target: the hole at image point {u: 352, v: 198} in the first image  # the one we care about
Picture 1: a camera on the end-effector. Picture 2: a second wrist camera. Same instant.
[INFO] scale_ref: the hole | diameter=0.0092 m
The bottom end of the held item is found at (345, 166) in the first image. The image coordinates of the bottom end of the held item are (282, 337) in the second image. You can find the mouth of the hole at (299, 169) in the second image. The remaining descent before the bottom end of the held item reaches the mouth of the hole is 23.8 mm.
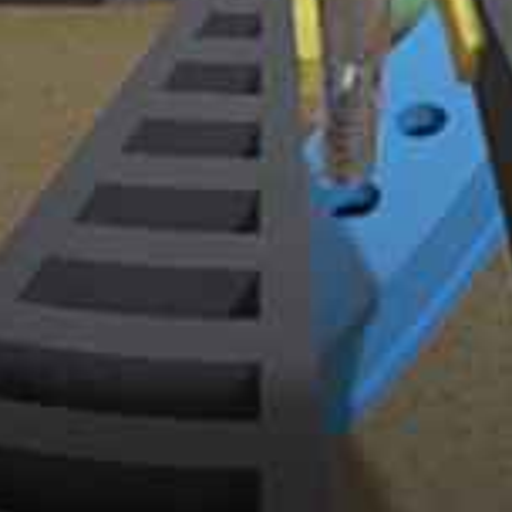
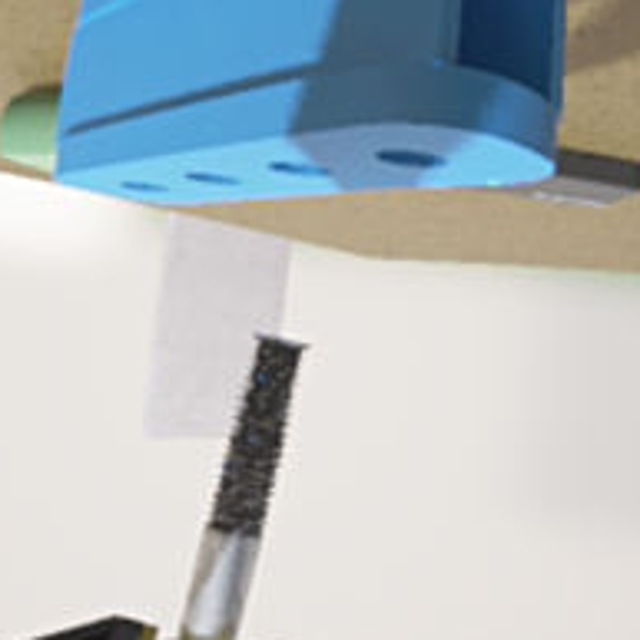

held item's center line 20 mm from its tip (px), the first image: (353, 72)
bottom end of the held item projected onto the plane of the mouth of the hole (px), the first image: (358, 254)
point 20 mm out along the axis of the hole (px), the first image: (341, 123)
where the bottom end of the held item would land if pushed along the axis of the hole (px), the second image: (304, 151)

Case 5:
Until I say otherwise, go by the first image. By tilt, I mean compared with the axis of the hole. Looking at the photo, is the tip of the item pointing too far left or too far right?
It's pointing too far left.

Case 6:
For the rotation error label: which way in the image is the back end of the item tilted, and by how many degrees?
Right, 7°

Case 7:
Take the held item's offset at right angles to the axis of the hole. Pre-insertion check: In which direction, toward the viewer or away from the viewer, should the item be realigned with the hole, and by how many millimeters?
Away from the viewer, 12 mm

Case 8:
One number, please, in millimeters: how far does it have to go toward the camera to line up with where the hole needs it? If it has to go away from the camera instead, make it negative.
-12 mm
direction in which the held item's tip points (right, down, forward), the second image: [0.24, -0.97, 0.00]

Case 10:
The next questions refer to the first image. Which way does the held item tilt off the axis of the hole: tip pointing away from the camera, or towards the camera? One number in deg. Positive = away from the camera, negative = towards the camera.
1

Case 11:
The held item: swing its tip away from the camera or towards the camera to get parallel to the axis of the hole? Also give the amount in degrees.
1 degree towards
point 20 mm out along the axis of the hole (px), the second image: (282, 310)
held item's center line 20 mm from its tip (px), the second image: (243, 492)
